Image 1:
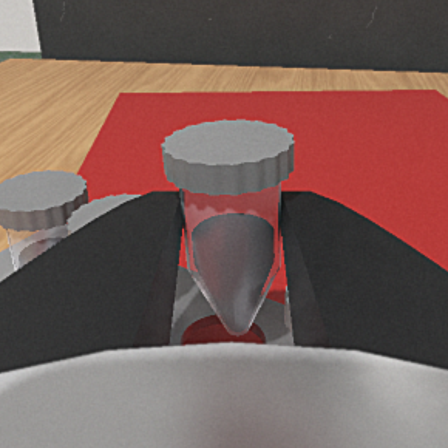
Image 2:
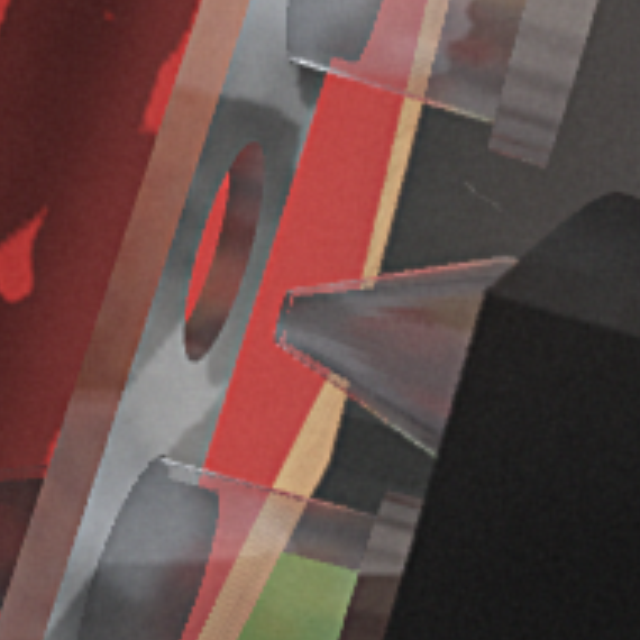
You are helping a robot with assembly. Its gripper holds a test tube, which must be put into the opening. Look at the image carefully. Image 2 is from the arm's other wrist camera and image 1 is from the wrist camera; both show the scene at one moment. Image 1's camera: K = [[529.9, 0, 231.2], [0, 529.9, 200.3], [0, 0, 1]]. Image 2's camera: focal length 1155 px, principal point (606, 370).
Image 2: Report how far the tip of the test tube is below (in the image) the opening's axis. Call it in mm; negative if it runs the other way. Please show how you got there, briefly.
Leading end at (282, 317), opening at (226, 252)
Gap along the axis ≈ 7.4 mm
Pushed straight in, it lands at (211, 296)
Its miss has a component of 46.4 px down in the image
Scale that way ≈ 9.75 px/mm
Offset = 46.4 / 9.75 = 4.8 mm
So: 4.8
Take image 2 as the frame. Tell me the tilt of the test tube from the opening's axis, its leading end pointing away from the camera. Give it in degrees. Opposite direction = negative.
0
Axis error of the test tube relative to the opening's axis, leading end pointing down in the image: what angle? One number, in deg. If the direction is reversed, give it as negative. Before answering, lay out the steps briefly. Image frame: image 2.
Leading end at (282, 317)
10 mm back along its center line: (379, 339)
If it were straight, that would be at (377, 344)
The difference has a component of 4.9 px up in the image
At about 9.62 px/mm, that's 4.9 / 9.62 = 0.5 mm
Its tail end leans asin(0.5 / 10) = 3° that way, so its leading end points down in the image
So: 3
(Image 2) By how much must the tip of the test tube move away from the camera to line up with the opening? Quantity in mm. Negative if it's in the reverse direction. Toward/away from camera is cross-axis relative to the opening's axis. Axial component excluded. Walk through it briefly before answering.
Image 2: leading end at (282, 317), opening at (226, 252)
Image 1: leading end at (237, 328), opening at (223, 342)
Let g be the gap along the axis, d the offset away from image 2's camera, and s the offset downward in image 2
s ≈ 4.8 mm
In image 2 it looks 7.0 mm out along the axis: 0.98 g + 0.21 d = 7.0
In image 1 it looks 3.8 mm across the axis (right is positive): 0.46 d + 0.89 s = 3.8
Solving: g = 7.4 mm, d = -1.0 mm
So: 1.0
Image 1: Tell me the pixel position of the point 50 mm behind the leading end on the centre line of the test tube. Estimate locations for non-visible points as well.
(228, 148)
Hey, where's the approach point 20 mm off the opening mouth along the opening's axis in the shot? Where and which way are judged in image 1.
(222, 282)
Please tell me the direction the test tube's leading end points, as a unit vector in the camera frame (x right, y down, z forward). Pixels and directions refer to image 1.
[0.05, 0.90, 0.44]
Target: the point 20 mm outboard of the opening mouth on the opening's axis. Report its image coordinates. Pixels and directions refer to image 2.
(415, 307)
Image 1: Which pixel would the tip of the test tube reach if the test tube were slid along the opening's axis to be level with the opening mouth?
(237, 349)
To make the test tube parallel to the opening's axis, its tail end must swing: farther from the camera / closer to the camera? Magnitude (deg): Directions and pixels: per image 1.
Closer, 1°
